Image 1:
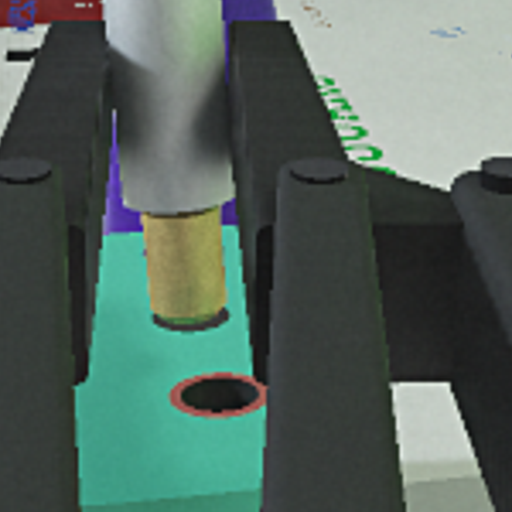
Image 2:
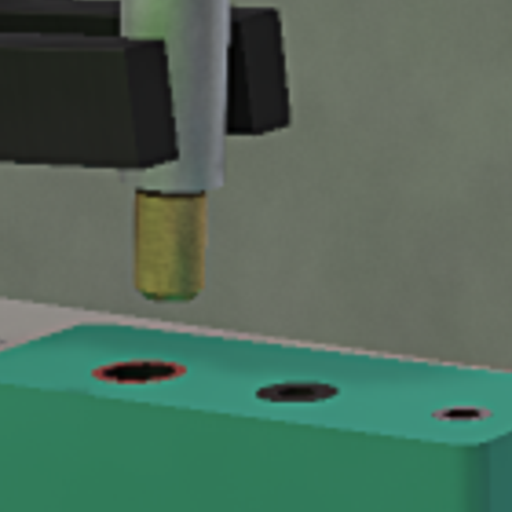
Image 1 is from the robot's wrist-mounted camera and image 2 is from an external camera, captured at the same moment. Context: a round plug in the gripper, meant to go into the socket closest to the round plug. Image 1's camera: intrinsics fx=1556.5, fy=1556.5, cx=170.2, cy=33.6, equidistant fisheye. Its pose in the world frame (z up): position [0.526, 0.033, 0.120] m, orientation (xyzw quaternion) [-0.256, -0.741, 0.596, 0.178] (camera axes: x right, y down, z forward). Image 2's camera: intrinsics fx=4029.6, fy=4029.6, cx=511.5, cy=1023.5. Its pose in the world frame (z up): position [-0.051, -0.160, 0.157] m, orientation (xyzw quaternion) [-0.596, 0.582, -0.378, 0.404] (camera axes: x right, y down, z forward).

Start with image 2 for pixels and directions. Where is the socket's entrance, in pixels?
(139,372)
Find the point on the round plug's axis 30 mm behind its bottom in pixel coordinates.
(173,45)
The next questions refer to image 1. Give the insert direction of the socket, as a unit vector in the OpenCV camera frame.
[0.04, 0.97, 0.23]
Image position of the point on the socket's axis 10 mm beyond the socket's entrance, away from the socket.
(217,314)
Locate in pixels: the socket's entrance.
(219,394)
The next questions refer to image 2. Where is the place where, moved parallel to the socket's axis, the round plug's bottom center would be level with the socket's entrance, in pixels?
(172,370)
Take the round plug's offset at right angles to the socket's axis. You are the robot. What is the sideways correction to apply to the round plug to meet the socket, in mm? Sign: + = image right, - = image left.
-4.0 mm
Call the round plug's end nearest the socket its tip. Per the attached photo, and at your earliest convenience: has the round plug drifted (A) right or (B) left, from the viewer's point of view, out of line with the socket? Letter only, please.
A
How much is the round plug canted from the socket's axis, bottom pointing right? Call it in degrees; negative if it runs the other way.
-4
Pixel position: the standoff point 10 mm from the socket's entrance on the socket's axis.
(134,290)
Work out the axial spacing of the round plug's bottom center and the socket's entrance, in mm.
9.0 mm
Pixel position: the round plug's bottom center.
(168,296)
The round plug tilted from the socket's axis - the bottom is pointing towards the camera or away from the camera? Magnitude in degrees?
0°
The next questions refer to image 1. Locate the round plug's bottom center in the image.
(189,314)
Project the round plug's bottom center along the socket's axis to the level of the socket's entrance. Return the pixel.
(192,385)
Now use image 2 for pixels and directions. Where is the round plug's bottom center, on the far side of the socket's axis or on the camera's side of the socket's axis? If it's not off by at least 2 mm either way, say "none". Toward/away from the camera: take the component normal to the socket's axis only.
none
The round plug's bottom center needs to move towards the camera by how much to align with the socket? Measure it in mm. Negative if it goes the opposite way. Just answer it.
0.4
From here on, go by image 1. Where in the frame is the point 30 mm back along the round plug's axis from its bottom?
(166,54)
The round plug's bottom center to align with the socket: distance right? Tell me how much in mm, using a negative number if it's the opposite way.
3.1
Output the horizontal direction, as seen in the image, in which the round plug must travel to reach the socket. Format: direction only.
right
